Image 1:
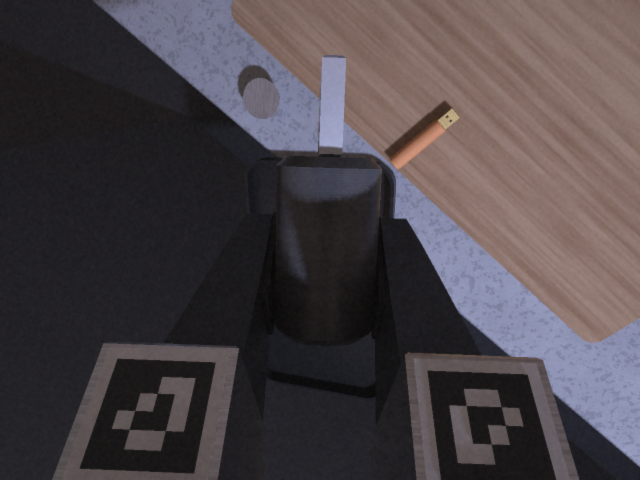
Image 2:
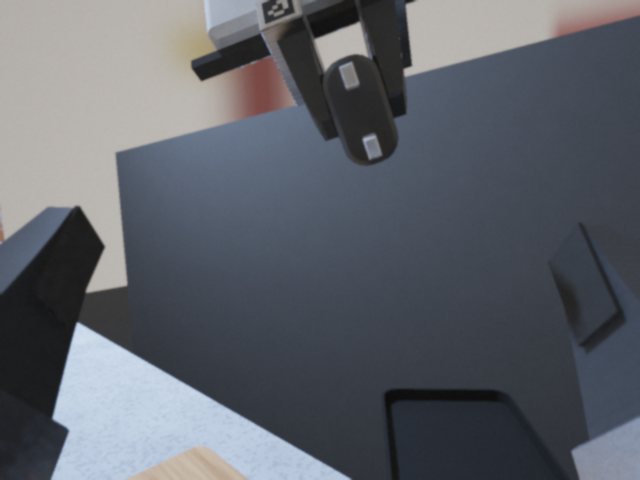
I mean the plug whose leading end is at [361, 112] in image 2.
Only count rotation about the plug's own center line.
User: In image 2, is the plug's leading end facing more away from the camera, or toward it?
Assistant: toward
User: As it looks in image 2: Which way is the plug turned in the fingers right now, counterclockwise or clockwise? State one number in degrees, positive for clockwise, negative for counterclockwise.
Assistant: -2
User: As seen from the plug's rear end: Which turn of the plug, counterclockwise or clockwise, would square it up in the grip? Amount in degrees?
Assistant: counterclockwise, 2°
